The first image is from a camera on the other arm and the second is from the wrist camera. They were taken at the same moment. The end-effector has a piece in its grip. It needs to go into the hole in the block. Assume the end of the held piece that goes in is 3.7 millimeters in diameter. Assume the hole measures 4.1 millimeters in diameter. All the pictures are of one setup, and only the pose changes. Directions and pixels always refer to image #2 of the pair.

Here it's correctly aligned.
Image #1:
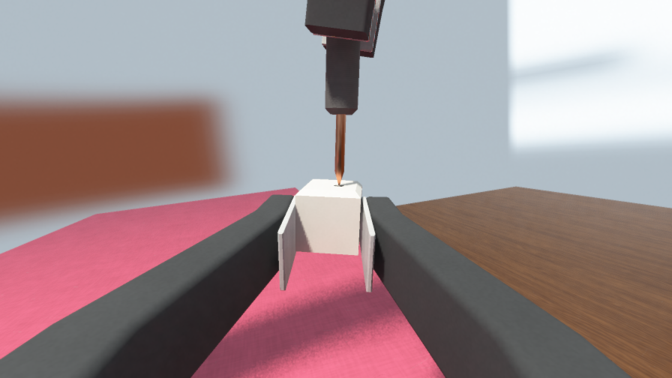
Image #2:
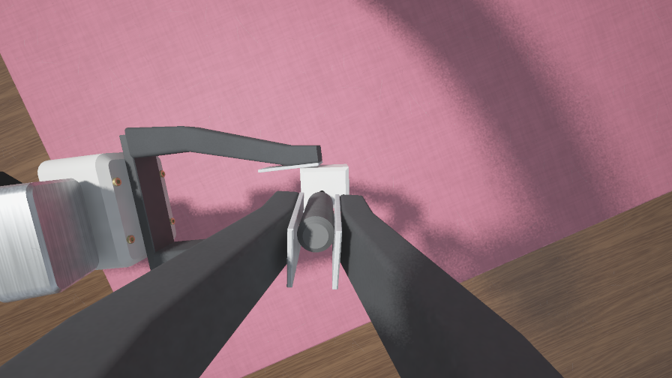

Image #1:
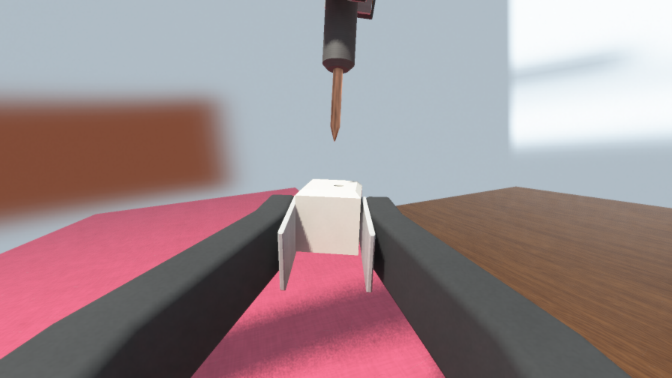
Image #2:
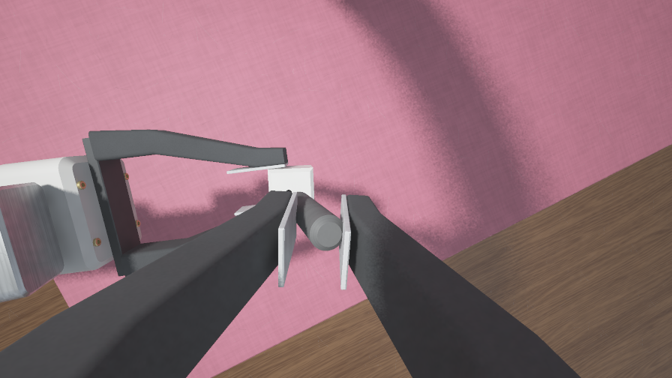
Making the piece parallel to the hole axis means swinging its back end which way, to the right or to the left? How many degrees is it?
left, 10°
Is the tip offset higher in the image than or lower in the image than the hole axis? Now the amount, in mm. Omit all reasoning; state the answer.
higher, 2 mm
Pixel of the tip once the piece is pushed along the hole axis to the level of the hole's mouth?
(288, 189)

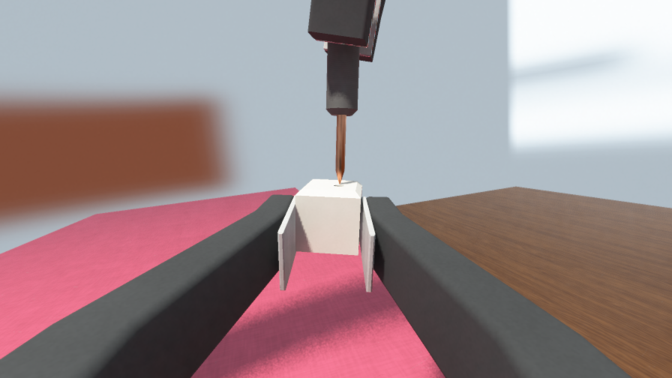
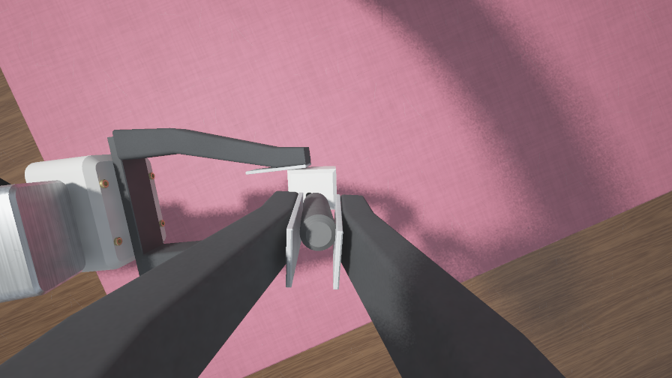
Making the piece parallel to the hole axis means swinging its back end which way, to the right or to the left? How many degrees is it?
left, 4°
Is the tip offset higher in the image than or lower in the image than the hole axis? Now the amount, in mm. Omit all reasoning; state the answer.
0 mm
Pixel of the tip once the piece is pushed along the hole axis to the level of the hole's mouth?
(314, 195)
